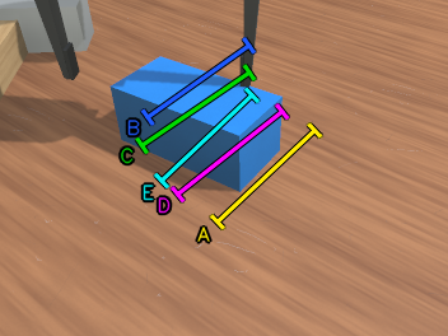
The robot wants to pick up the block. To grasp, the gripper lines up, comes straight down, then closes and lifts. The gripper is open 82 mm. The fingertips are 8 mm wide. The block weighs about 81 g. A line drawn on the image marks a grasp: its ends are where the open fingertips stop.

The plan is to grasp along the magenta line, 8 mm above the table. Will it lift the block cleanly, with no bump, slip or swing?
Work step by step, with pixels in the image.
Open fingertips: (177, 194) and (282, 111)
Way in: clear.
The fingers overlap it by 24 mm from their tips.
Width at the pads: 36 mm
Once gripped, the pads press on it head-on.
Weight: about 81 g
Center of mass: (197, 119), 23 mm horizontally from the middle of where it's gripped
The pads can hold that.
Answer: Yes.
